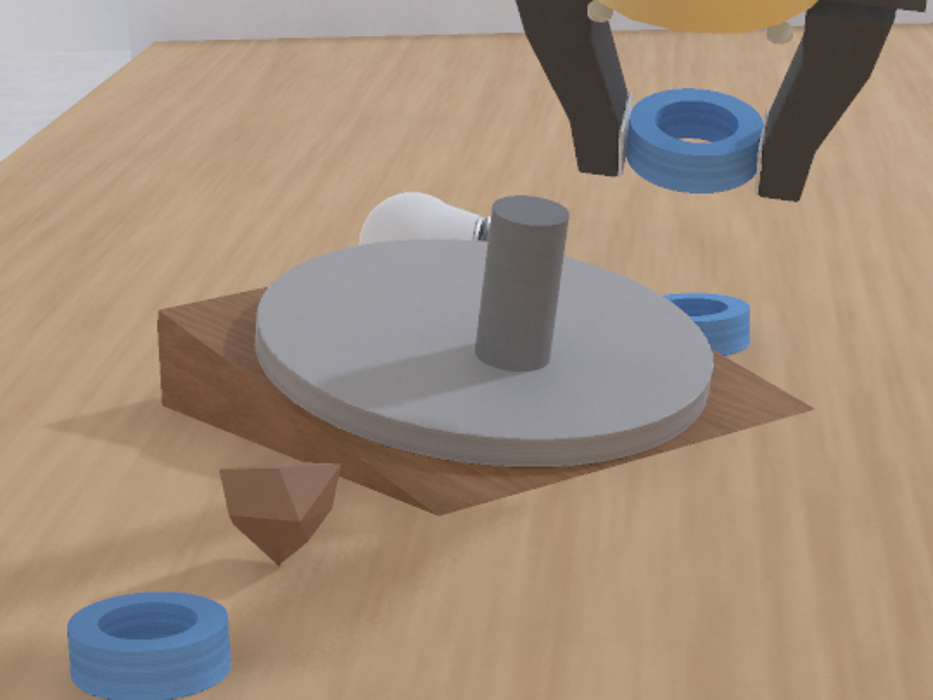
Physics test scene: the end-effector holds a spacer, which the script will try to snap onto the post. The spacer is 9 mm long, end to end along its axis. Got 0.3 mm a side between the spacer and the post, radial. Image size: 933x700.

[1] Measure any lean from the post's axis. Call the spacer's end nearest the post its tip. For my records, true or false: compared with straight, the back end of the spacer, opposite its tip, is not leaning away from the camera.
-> True
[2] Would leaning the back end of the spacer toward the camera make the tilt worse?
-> Yes
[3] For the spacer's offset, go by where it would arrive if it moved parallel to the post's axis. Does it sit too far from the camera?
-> No.
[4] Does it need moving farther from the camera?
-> Yes.
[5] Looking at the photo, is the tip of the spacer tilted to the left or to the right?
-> To the right.
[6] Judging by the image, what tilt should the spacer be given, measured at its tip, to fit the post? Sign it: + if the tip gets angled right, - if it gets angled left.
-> -3°
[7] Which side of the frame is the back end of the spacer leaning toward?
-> Left
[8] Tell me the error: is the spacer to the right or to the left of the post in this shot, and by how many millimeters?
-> To the right, 33 millimeters
